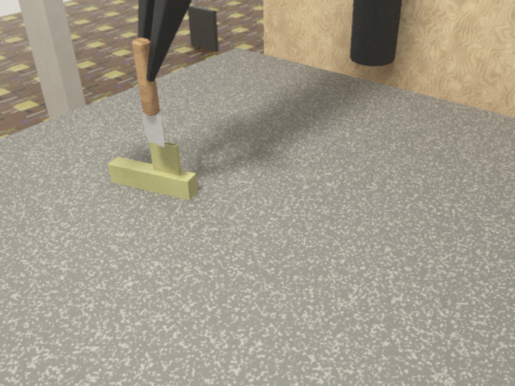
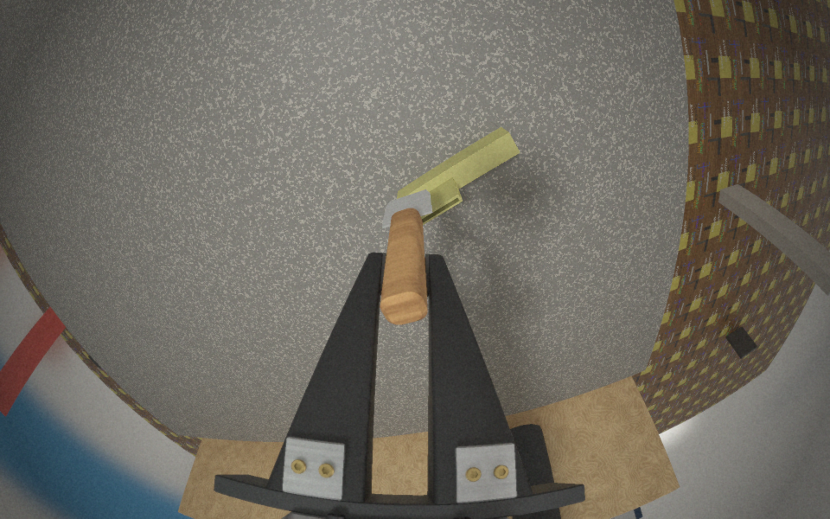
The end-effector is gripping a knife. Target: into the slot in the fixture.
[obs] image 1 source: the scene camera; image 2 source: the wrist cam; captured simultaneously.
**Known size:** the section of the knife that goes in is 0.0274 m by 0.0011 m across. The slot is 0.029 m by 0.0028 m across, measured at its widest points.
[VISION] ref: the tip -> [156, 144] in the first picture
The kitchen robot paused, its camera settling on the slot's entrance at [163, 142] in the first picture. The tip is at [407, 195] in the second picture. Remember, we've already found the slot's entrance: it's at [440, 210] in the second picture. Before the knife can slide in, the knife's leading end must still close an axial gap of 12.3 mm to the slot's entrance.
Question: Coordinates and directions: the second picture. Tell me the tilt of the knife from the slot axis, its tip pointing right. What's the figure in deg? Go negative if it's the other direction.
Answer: 0.0
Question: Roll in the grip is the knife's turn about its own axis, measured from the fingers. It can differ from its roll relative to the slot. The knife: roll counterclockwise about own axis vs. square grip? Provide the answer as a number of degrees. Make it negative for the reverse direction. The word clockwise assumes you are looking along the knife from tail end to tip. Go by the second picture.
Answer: 22.0
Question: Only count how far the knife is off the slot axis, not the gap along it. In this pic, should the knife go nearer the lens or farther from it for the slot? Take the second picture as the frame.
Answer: Farther
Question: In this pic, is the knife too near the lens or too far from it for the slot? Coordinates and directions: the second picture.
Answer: Too near
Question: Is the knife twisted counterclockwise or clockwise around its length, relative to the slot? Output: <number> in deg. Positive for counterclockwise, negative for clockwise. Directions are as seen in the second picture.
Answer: -15.1
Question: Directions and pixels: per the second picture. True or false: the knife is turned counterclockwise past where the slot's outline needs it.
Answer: False
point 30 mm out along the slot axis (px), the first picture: [159, 116]
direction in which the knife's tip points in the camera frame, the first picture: [0.01, 0.83, 0.56]
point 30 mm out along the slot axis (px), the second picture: [444, 231]
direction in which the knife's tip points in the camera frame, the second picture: [-0.01, -0.55, 0.83]
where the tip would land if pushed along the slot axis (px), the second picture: [408, 188]
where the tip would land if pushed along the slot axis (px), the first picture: [157, 155]
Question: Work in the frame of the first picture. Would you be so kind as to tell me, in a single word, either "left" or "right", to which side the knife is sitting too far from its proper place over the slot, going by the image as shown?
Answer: left
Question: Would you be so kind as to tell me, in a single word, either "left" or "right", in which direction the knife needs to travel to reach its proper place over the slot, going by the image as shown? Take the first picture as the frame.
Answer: right
